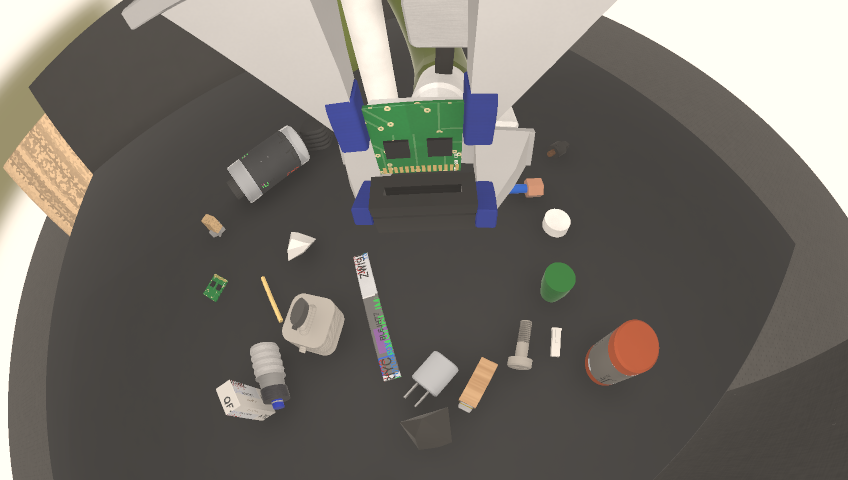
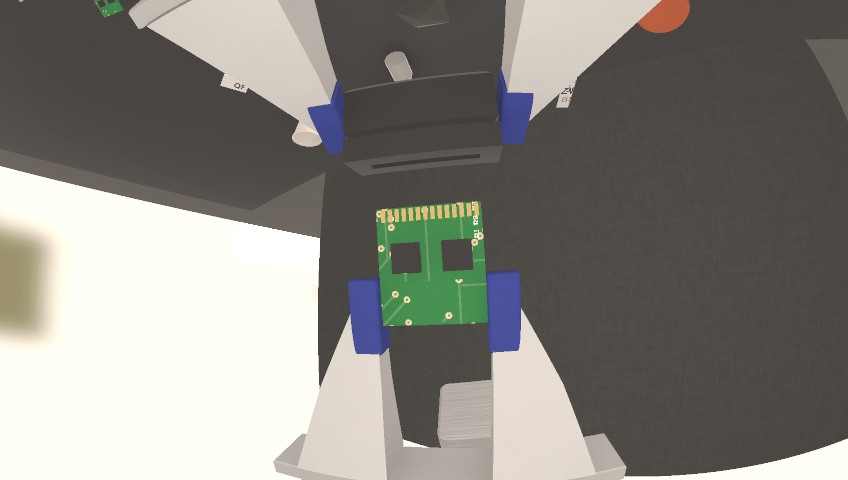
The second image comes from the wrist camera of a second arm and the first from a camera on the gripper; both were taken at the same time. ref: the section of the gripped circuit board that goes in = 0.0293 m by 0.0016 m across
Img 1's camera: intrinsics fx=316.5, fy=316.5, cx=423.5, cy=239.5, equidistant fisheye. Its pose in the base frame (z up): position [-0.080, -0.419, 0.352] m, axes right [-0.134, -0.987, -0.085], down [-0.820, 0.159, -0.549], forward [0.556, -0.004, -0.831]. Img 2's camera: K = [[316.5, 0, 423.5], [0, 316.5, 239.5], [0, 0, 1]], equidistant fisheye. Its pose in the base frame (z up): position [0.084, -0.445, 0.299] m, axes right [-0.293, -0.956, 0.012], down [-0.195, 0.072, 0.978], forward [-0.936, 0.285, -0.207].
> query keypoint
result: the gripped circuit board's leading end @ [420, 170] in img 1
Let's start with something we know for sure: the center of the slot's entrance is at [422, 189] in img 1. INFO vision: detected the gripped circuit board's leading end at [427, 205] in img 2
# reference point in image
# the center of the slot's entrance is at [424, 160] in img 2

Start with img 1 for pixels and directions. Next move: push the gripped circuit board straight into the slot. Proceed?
Yes. It's lined up and straight, so guide it straight in.
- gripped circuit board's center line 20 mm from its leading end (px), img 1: [415, 133]
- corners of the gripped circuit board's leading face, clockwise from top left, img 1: [381, 171], [460, 167], [460, 170], [380, 174]
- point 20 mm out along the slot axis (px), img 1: [418, 158]
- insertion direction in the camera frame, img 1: [0.06, 0.41, 0.91]
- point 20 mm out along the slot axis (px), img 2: [429, 231]
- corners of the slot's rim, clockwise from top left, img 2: [369, 165], [480, 153], [480, 157], [373, 168]
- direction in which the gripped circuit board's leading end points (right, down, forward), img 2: [-0.06, -1.00, 0.05]
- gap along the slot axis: 12.9 mm
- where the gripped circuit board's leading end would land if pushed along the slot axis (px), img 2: [424, 160]
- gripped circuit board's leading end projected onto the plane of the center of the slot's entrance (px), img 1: [422, 189]
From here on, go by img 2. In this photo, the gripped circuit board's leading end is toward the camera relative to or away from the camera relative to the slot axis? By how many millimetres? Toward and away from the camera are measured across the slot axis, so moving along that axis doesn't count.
0.0 mm
